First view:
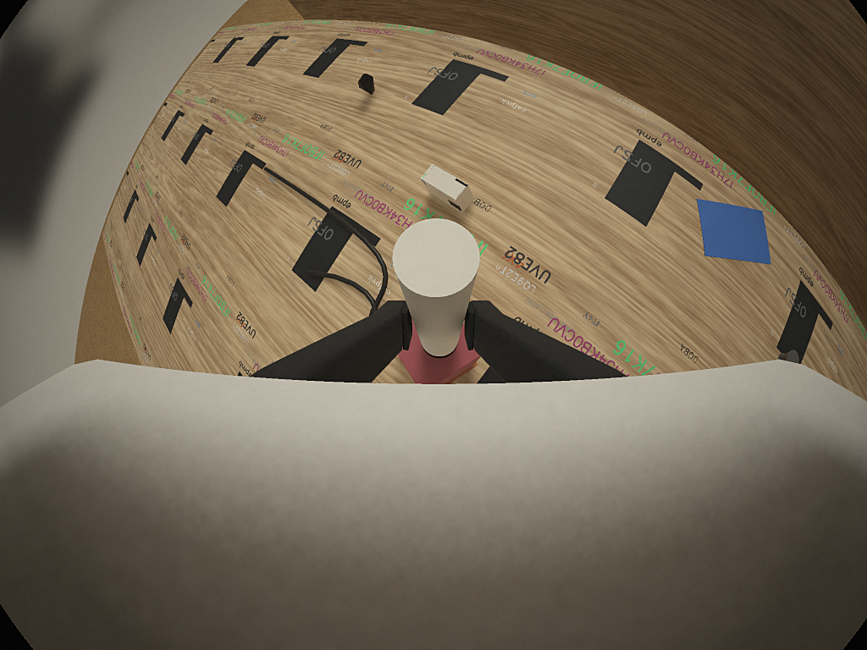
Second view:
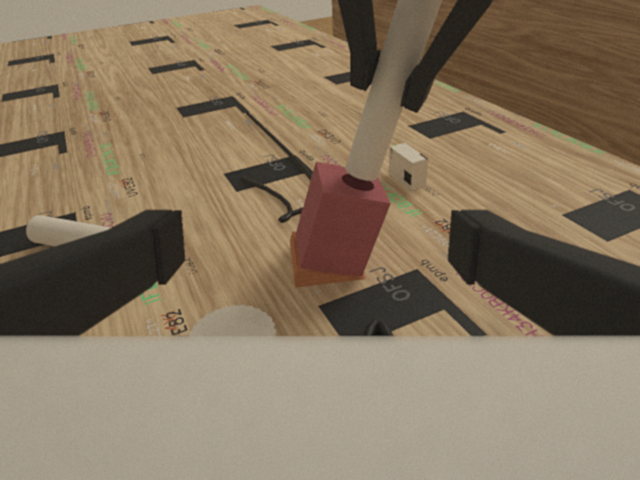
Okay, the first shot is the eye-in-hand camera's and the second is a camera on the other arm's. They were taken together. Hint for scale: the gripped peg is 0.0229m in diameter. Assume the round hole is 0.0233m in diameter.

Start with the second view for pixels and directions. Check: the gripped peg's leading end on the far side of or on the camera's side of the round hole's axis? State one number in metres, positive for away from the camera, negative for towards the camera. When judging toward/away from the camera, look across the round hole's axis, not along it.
0.0000
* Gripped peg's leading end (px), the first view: [439, 337]
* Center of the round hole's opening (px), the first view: [439, 339]
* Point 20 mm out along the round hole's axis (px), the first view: [439, 333]
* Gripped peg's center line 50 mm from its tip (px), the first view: [438, 317]
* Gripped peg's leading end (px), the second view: [361, 171]
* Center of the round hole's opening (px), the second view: [358, 182]
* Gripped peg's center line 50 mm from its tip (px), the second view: [385, 100]
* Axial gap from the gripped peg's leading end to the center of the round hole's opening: 0.0078 m
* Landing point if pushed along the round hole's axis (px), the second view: [358, 182]
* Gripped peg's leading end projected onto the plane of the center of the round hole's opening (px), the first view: [439, 339]
